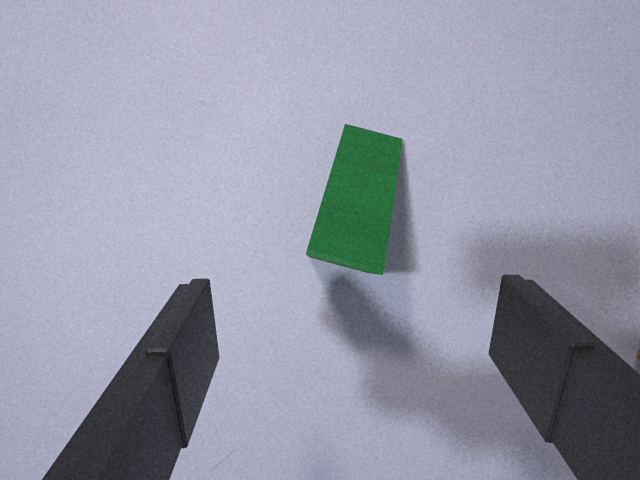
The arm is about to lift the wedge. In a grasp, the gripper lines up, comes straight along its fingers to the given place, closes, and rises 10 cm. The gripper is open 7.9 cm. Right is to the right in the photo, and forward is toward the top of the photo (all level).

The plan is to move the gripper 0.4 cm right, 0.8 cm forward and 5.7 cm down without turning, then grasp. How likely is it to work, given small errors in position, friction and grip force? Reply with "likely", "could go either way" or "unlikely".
could go either way

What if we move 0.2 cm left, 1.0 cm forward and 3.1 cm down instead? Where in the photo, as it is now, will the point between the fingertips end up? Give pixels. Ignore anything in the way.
[340, 278]
